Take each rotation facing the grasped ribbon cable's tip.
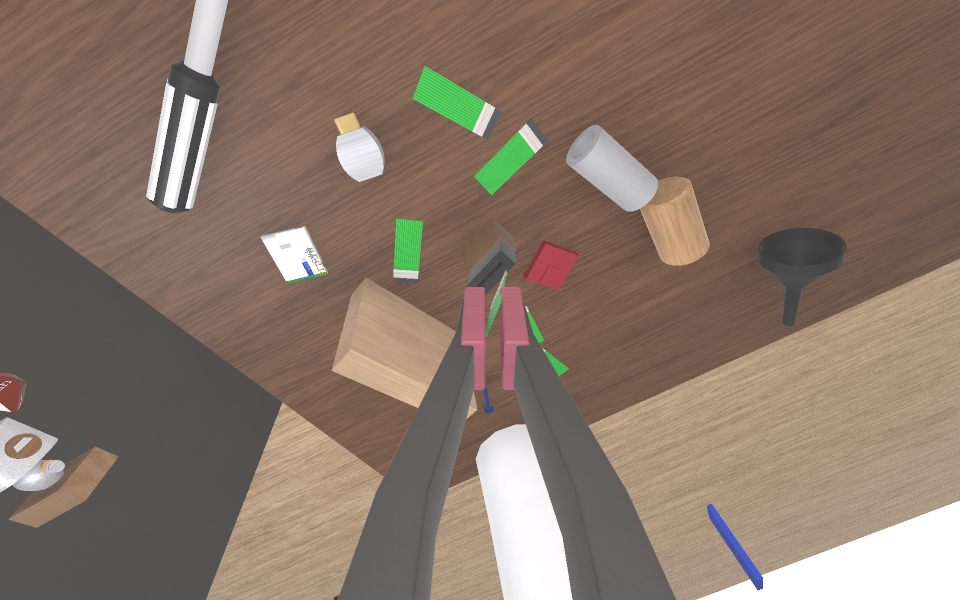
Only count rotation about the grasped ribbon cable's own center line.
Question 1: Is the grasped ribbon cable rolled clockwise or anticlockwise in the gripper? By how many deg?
anticlockwise, 21 degrees
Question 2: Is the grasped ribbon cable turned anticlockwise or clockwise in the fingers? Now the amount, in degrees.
anticlockwise, 21 degrees
